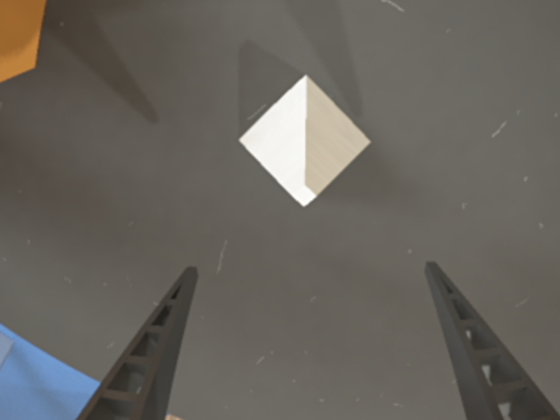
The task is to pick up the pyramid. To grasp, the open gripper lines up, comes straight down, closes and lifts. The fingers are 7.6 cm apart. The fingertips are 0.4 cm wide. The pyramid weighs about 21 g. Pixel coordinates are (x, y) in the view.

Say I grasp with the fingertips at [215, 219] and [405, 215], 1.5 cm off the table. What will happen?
The fingers miss it, and close on air.
